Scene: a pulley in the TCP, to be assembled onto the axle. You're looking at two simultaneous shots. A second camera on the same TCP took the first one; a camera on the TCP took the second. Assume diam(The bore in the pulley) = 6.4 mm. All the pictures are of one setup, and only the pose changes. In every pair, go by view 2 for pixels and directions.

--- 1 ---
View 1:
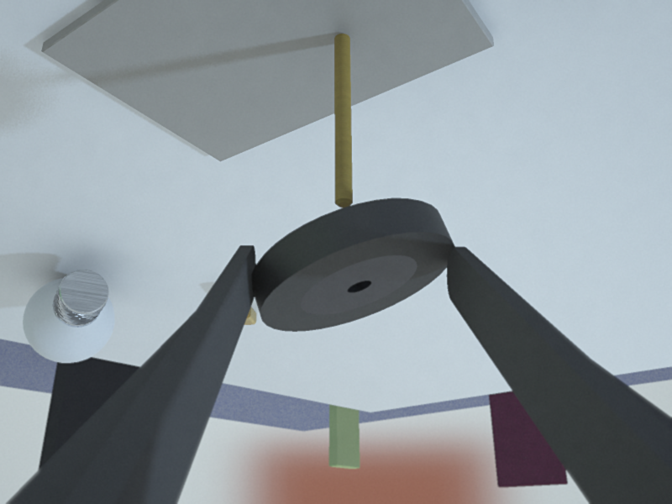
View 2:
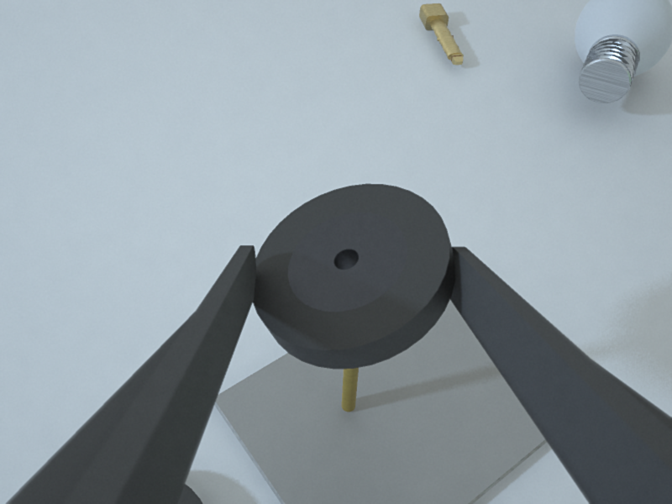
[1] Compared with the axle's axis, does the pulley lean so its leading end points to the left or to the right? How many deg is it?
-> right, 18°
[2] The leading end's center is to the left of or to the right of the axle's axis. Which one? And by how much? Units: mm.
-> 0.0 mm
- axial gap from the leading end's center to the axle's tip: 16.3 mm

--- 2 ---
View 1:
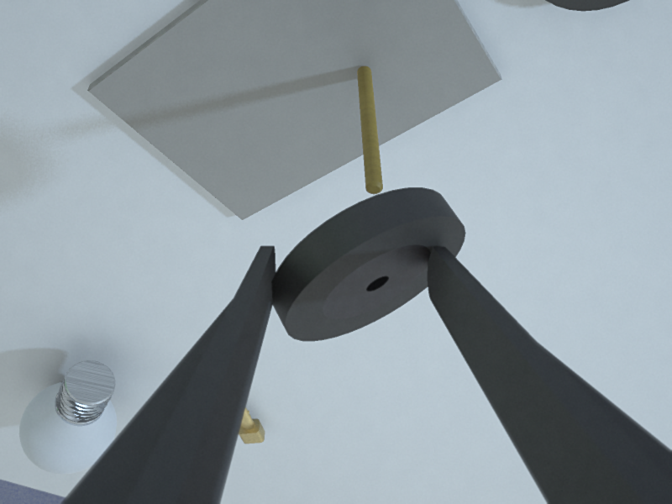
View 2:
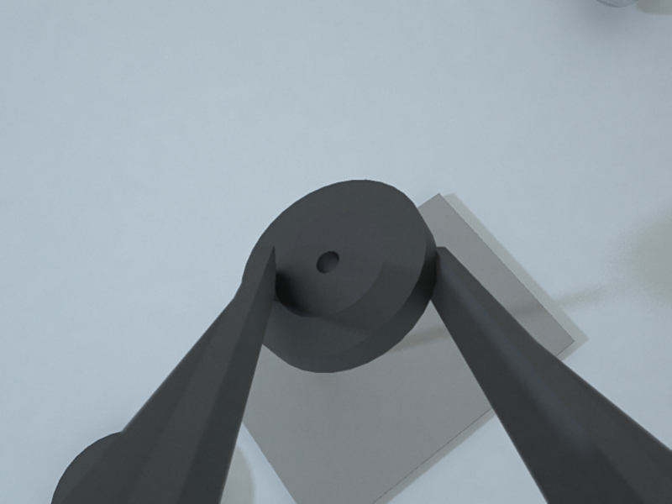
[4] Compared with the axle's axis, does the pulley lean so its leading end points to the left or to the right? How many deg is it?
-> right, 27°
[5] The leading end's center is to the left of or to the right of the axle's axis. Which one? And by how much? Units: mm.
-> right, 5.4 mm
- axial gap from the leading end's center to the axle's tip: 23.3 mm

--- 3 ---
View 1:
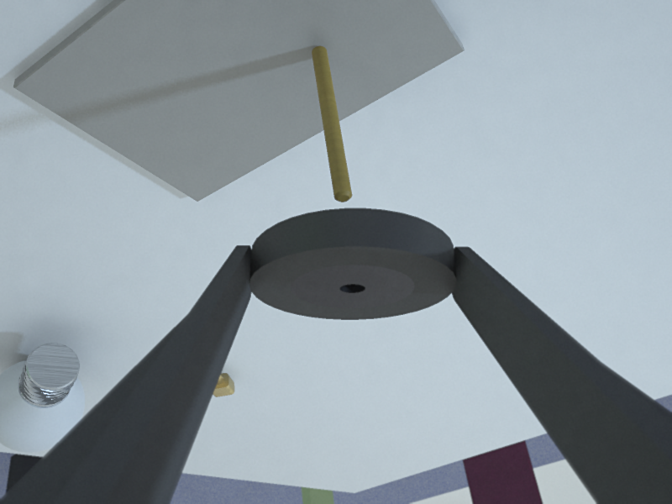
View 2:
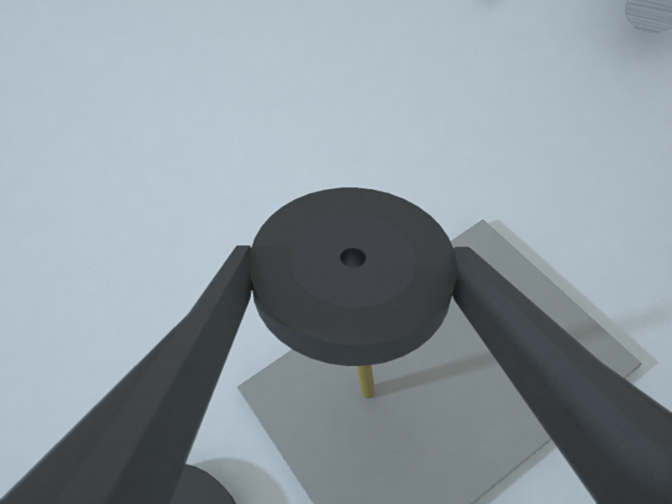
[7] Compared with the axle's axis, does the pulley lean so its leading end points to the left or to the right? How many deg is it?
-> left, 8°
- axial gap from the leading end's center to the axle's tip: 16.3 mm
